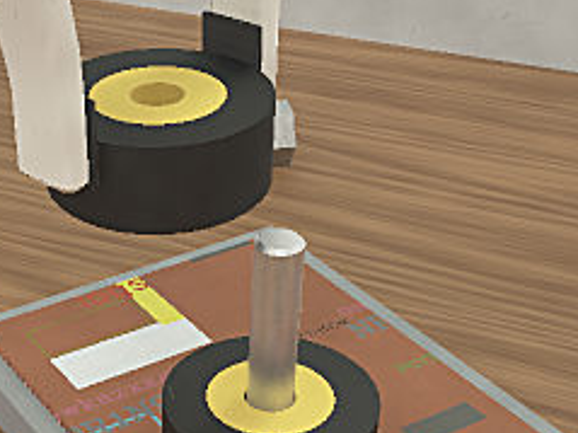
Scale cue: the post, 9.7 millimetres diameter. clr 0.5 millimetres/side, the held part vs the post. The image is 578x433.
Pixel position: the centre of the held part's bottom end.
(158, 180)
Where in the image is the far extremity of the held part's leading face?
(164, 130)
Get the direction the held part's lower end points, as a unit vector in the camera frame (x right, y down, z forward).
[0.04, 0.78, 0.62]
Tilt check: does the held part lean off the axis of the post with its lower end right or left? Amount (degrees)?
0 degrees
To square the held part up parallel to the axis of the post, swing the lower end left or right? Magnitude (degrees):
0 degrees
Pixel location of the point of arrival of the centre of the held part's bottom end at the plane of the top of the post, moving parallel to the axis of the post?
(158, 192)
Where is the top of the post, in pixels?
(279, 238)
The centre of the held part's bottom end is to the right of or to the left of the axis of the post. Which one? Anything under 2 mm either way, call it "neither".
left
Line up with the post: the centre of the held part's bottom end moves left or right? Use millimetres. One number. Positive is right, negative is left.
23.6
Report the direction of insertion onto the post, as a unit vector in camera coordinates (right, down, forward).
[0.03, 0.79, 0.61]
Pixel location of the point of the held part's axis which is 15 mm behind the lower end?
(157, 109)
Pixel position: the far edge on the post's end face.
(279, 228)
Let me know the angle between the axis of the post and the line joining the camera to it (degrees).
60 degrees
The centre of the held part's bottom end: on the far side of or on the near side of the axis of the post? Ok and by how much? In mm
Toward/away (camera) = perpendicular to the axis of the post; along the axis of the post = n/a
far side, 17.7 mm
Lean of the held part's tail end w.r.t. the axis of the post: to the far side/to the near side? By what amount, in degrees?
near side, 1 degree
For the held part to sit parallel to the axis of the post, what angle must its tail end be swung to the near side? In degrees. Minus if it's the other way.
-1
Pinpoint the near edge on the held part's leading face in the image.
(152, 237)
